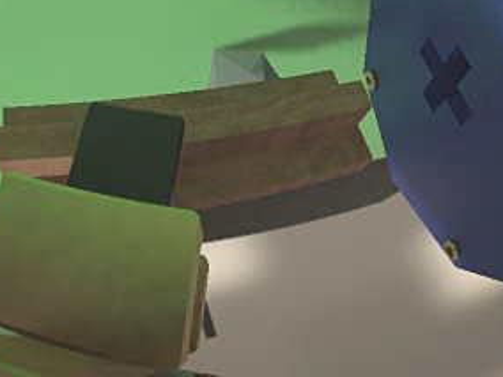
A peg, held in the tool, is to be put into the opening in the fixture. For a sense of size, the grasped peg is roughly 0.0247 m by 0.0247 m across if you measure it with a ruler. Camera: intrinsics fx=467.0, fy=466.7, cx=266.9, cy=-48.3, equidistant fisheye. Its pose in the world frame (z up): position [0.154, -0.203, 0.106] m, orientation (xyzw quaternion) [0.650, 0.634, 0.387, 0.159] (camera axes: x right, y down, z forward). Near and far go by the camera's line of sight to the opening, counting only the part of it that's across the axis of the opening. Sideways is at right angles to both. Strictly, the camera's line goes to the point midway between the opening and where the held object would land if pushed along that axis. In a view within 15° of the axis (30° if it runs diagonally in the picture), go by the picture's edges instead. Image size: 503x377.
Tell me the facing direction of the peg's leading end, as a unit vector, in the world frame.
[0.15, 0.99, 0.00]

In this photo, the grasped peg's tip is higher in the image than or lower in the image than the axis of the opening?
lower

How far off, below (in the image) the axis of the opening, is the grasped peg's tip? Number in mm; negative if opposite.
1.4

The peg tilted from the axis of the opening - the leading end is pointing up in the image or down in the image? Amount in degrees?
down, 2.8°

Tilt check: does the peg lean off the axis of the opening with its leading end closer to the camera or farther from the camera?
farther

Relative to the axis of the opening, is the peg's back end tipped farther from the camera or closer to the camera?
closer

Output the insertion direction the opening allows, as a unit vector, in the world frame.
[0.00, 1.00, 0.00]

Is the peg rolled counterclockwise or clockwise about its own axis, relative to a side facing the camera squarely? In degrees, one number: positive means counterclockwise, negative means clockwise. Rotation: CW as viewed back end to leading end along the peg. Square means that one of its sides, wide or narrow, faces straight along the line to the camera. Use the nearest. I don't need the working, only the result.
21.8

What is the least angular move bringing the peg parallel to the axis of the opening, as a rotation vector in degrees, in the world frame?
[0, 0, 8]
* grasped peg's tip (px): [346, 119]
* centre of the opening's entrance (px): [444, 81]
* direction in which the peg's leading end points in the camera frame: [0.92, -0.04, 0.38]
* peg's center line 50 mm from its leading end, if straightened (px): [134, 169]
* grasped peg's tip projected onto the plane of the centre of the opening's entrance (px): [447, 85]
